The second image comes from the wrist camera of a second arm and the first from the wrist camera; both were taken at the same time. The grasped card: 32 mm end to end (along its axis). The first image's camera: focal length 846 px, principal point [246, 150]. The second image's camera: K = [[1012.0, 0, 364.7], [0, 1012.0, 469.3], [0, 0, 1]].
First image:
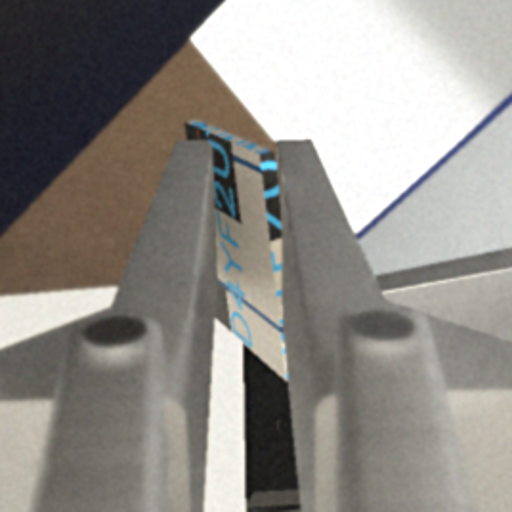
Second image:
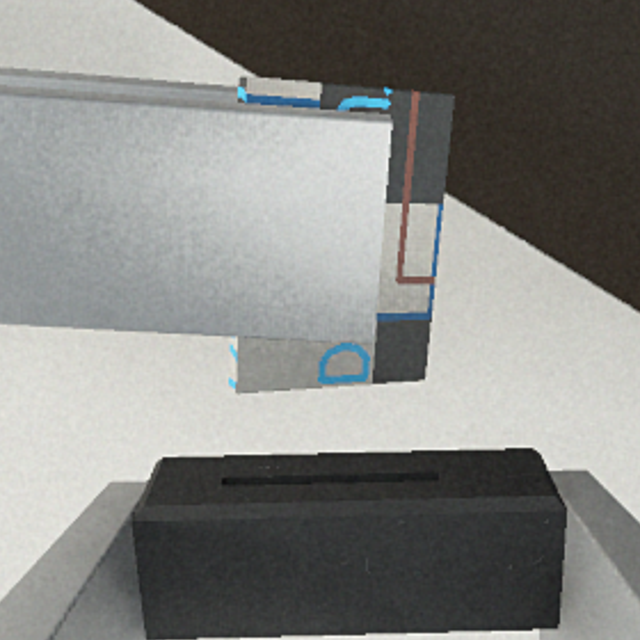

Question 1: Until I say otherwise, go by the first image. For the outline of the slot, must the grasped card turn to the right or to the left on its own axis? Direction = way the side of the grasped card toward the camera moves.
left

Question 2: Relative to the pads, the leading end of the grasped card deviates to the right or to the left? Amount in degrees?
6 degrees right

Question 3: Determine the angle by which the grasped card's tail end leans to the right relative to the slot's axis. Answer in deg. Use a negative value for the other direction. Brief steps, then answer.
Leading end at [252, 344]
30 mm back along its center line: [227, 149]
If it were straight, that would be at [239, 155]
The difference has a component of 12.7 px to the left
At about 7.39 px/mm, that's 12.7 / 7.39 = 1.7 mm
Its tail end leans asin(1.7 / 30) = 3° that way, so its leading end points to the right
Final answer: -3

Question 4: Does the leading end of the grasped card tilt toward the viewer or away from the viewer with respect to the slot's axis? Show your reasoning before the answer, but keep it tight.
If it were straight, the grasped card would be seen about 55° from end-on
It's seen about 61° from end-on
Its tail end leans 61 - 55 = 6° away from the viewer, so its leading end points toward the viewer
Final answer: toward

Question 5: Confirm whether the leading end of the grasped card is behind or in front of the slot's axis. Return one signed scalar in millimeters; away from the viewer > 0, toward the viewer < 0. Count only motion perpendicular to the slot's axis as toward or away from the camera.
0.1

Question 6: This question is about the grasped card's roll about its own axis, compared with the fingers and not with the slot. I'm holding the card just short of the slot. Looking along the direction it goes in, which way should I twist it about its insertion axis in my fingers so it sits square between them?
Clockwise

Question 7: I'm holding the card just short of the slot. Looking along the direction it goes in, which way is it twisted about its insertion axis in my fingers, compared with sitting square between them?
Counterclockwise
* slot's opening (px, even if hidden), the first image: [300, 391]
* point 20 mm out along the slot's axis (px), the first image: [295, 275]
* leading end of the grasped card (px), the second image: [330, 385]
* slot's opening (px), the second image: [331, 479]
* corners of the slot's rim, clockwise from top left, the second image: [222, 477], [439, 471], [441, 480], [220, 486]
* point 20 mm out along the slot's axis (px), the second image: [325, 302]
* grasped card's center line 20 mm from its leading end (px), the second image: [343, 205]
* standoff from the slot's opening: 8.7 mm
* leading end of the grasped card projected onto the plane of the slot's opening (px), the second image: [333, 455]
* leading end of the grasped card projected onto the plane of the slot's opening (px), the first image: [255, 392]

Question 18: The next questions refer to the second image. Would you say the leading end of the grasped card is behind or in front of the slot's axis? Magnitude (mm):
6.8 mm behind

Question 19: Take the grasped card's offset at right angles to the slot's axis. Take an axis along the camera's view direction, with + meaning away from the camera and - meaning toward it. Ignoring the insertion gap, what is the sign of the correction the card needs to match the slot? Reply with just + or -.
-

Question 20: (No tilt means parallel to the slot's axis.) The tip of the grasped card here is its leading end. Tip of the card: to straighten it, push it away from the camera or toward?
Away
